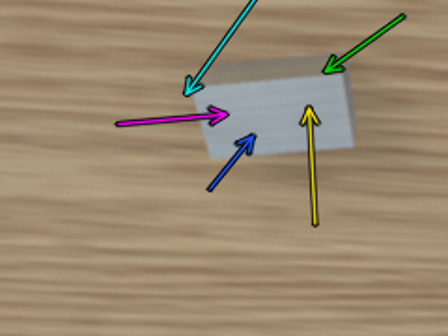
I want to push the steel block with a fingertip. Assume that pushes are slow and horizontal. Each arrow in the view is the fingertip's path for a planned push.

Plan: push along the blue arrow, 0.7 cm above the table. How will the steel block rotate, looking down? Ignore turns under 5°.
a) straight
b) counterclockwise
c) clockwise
c
